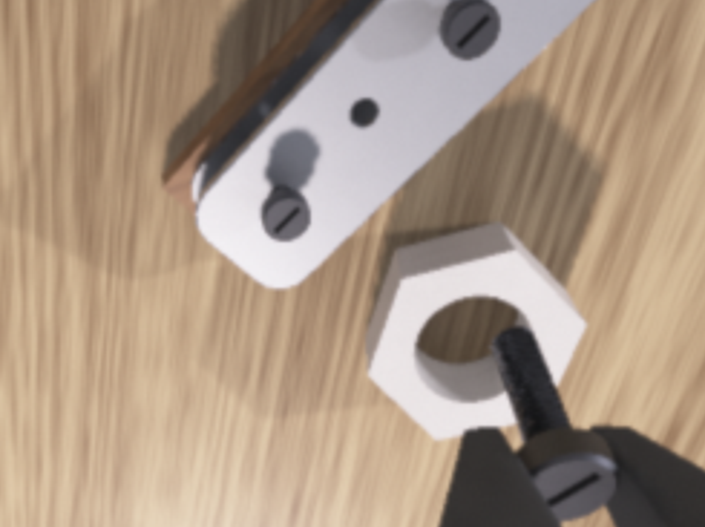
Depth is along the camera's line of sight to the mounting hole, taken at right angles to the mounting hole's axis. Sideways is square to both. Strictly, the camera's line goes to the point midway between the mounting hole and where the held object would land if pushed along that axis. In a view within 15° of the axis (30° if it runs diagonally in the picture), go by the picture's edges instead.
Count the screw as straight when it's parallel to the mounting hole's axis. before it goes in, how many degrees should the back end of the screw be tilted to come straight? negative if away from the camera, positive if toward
+3°
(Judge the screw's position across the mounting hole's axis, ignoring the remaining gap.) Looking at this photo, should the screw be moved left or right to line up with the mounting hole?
It should be moved left.
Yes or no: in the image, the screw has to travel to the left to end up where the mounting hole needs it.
Yes
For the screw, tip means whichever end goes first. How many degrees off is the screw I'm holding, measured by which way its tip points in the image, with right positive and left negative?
6°
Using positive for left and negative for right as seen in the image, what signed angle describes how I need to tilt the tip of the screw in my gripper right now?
6°
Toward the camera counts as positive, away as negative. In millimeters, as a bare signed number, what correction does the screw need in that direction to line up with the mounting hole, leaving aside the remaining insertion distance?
-4.5
